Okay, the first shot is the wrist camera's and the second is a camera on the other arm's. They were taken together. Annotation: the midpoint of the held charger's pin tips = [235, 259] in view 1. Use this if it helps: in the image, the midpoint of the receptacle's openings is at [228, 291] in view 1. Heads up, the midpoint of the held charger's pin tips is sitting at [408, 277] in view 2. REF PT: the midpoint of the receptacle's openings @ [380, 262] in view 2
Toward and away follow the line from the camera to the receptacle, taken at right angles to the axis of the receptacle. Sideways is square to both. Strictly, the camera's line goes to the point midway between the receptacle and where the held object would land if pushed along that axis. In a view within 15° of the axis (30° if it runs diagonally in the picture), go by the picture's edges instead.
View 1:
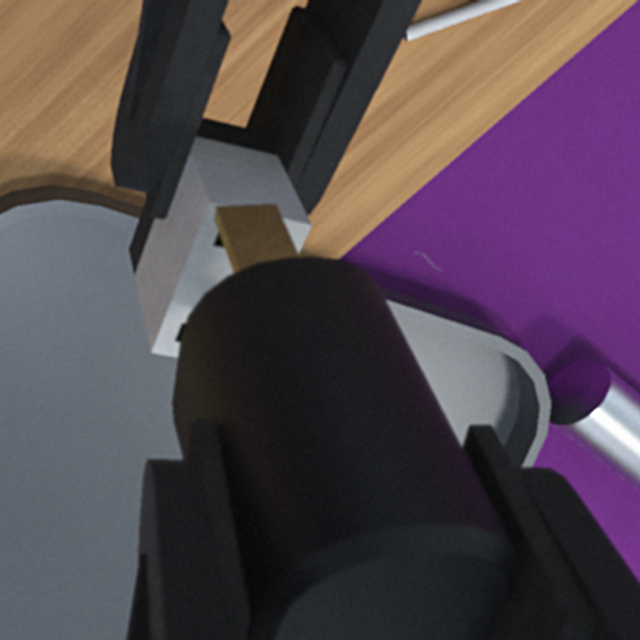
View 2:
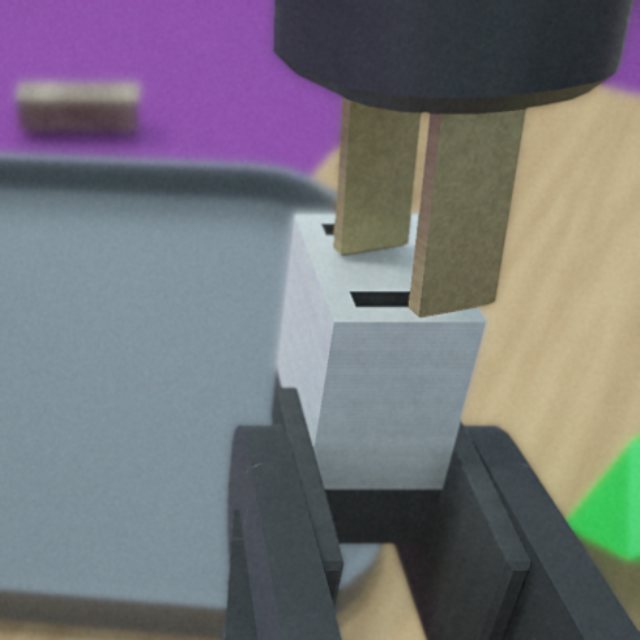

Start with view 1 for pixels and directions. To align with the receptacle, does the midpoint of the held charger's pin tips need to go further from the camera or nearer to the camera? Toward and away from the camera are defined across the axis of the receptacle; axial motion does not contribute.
Further

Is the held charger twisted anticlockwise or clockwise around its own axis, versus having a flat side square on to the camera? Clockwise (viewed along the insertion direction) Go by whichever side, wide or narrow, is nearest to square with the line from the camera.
Clockwise

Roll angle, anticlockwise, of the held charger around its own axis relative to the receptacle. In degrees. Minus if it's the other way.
14

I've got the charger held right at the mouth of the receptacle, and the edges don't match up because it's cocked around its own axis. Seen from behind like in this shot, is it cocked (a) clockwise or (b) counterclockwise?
b

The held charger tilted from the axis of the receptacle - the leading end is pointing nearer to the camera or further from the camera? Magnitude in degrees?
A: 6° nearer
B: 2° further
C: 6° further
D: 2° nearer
A

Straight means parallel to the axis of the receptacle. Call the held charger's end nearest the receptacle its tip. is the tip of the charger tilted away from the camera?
no

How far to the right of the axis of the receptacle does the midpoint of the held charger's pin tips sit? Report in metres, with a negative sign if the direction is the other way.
0.0019

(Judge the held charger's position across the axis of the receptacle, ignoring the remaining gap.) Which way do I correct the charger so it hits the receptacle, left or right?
left
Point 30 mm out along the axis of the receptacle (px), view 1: [291, 473]
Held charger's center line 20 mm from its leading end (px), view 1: [282, 386]
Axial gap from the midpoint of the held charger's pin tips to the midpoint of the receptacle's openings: 0.0009 m
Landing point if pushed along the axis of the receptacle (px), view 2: [406, 287]
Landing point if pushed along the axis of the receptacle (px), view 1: [234, 255]
